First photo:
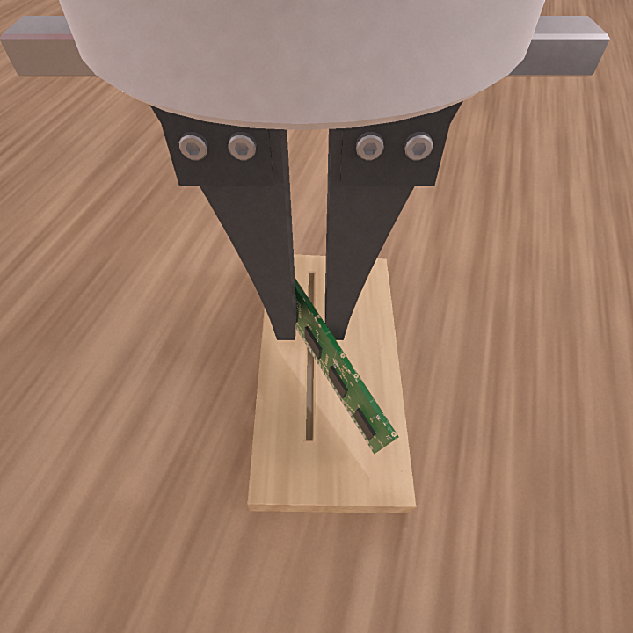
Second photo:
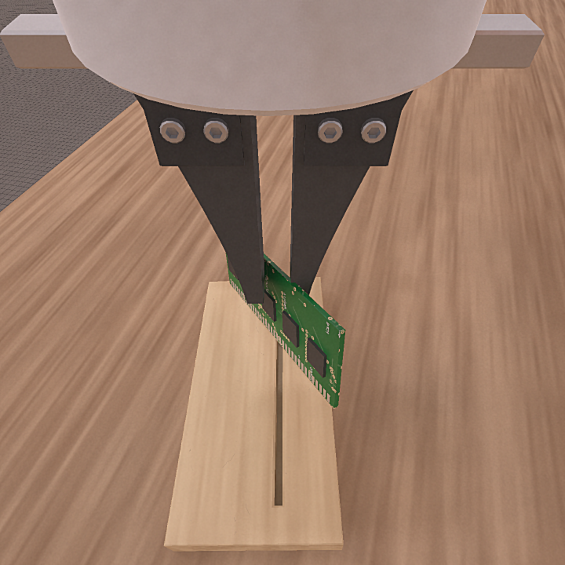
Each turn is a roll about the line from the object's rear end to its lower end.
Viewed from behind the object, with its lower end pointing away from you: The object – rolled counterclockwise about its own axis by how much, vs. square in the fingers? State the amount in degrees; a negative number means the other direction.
31
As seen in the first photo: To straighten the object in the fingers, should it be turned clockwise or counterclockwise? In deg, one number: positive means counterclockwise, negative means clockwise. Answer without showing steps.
-31
